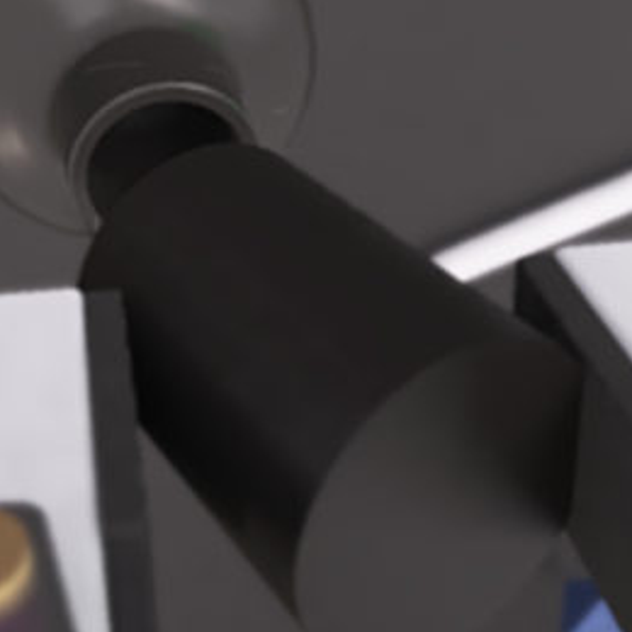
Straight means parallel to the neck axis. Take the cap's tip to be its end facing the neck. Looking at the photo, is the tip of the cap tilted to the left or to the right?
To the left.
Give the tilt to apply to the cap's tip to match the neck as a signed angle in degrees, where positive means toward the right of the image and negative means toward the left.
+19°
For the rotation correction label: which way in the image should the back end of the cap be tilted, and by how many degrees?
Left, 19°
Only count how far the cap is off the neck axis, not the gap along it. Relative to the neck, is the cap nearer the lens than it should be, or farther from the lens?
Farther
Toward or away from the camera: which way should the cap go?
Toward the camera
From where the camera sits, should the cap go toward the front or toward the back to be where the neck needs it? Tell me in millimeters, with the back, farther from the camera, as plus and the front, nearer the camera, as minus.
-1.0 mm
